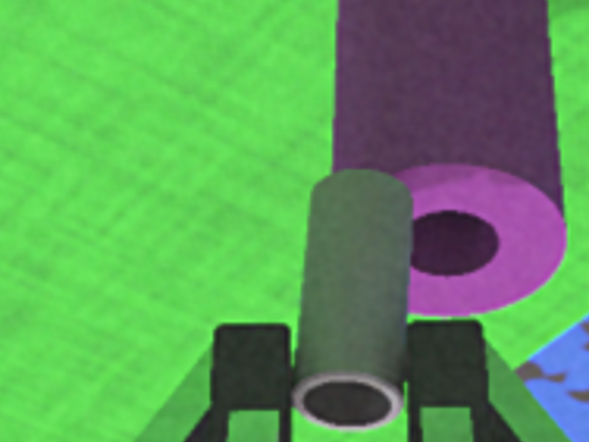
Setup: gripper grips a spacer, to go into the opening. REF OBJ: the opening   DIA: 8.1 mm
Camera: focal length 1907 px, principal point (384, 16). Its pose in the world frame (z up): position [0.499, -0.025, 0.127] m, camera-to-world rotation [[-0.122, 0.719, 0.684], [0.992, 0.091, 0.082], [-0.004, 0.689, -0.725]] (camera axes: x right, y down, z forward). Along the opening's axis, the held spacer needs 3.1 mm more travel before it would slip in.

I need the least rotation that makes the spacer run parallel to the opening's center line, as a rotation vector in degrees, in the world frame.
[-2, -5, 0]
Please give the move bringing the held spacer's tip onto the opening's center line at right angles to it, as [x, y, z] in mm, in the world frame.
[7.8, 7.7, 0.0]
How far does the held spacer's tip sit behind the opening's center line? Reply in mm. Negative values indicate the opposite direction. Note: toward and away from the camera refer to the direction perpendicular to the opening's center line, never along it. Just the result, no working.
-8.7
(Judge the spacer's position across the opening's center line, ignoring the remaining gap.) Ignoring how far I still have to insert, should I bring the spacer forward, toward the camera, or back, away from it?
I should bring it back.
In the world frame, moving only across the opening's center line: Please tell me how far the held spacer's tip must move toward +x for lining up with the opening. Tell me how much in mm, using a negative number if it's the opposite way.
7.8
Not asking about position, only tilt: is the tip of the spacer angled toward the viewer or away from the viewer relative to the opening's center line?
Toward
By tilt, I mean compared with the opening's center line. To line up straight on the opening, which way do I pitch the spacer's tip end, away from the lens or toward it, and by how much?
Away from the lens, 4°
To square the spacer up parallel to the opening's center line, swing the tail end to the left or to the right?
Right
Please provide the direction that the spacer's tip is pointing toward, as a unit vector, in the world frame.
[-0.08, 0.04, -1.00]
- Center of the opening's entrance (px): (448, 244)
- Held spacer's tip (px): (361, 200)
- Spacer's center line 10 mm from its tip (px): (353, 315)
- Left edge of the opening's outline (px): (396, 244)
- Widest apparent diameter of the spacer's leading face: 104 px
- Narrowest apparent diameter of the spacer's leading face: 62 px
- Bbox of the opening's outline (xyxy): [396, 210, 499, 276]
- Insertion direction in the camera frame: [0.00, -0.69, 0.72]
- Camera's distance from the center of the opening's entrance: 15.1 cm
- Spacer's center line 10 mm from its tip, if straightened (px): (359, 308)
